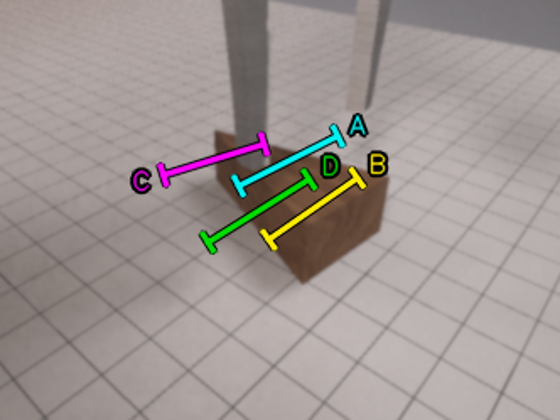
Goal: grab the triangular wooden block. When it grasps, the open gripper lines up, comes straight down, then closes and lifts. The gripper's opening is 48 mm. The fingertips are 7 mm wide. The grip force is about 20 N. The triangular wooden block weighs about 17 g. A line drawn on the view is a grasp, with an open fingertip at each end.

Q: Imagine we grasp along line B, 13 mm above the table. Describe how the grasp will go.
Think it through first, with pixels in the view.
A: Open fingertips: (268, 239) and (357, 178)
Way in: clear.
The fingers overlap it by 9 mm from their tips.
Width at the pads: 33 mm
Once gripped, the pads press on it about 15° from head-on.
Weight: about 17 g
Center of mass: (296, 200), 9 mm horizontally from the middle of where it's gripped
The pads can hold that.
Answer: It's held firmly, and lifts cleanly.
